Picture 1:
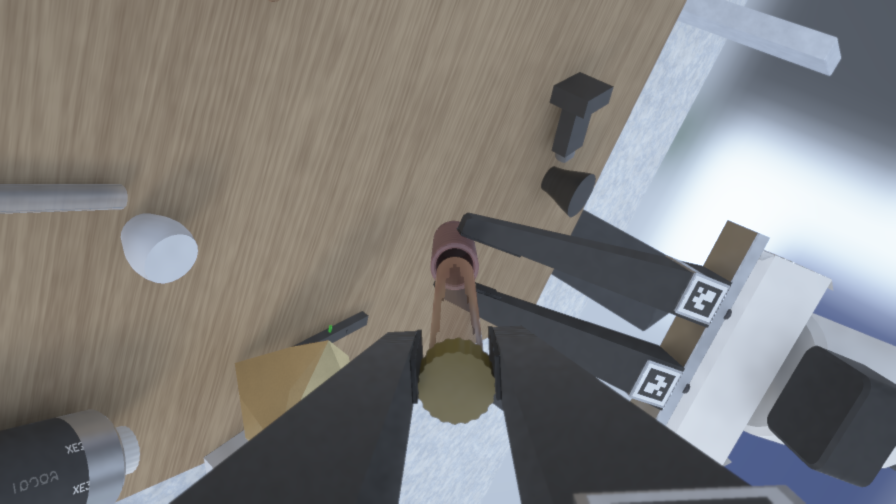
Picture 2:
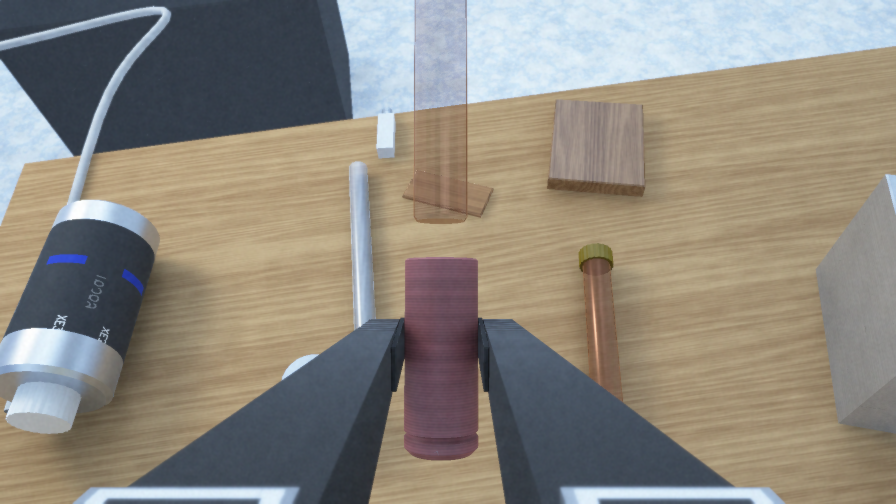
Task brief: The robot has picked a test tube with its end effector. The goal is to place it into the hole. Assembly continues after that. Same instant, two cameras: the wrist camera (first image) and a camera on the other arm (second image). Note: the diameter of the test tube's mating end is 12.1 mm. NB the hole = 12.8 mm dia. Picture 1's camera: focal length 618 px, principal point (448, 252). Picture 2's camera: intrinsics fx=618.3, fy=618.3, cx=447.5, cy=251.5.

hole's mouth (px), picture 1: (454, 267)
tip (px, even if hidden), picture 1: (455, 274)
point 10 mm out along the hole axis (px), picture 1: (455, 275)
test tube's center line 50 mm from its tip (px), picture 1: (455, 329)
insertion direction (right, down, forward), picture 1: [0.00, -0.23, 0.97]
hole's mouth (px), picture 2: (441, 258)
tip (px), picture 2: (440, 221)
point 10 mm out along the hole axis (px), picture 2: (441, 214)
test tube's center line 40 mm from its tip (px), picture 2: (440, 47)
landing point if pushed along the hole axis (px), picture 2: (440, 258)
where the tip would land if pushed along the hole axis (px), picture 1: (454, 267)
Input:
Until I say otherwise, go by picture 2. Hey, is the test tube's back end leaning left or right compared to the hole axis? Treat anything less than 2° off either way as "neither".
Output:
neither
